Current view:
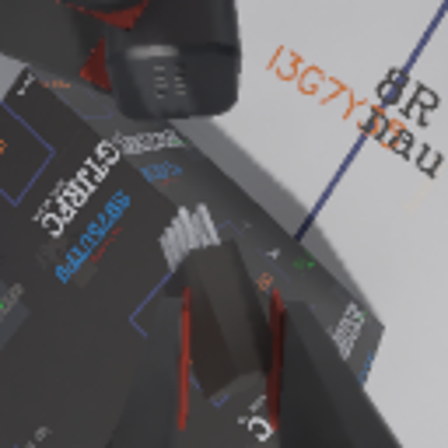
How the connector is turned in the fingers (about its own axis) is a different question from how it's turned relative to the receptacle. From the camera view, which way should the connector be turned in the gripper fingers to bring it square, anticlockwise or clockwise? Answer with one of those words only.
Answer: anticlockwise
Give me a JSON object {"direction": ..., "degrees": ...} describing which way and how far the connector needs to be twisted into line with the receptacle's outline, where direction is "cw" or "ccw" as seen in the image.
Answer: {"direction": "ccw", "degrees": 21}
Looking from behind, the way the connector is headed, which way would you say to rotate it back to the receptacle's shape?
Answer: Counterclockwise.
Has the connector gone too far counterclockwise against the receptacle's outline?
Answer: No
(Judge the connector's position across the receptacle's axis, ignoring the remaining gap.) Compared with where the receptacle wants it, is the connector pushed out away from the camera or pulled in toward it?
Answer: Pushed out
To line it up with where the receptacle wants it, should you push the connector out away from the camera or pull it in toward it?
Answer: Pull in
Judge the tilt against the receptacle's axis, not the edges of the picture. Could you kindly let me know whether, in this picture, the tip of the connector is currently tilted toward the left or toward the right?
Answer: The tip is tilted toward the left.
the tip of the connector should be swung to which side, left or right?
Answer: right
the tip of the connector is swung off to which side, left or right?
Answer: left
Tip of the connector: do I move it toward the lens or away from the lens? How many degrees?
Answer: Toward the lens, 6°
